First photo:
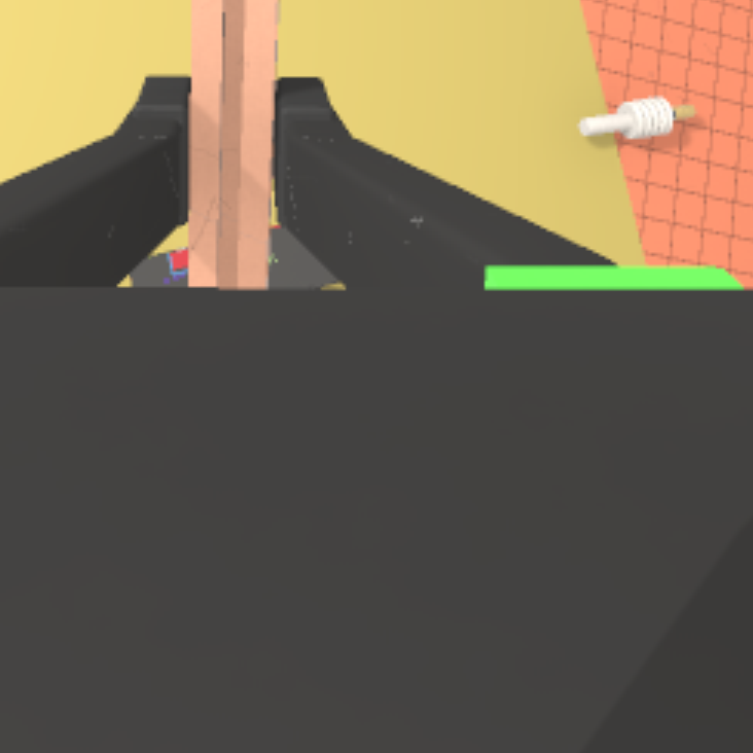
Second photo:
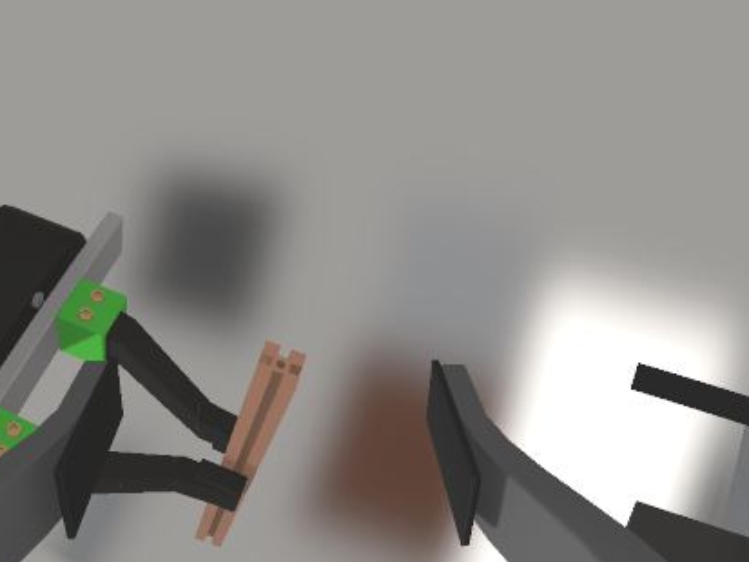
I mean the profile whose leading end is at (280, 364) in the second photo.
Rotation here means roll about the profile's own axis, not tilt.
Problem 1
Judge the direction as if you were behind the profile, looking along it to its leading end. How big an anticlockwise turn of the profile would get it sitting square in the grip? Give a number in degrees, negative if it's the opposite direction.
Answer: 4

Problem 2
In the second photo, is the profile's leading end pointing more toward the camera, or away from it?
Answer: Toward
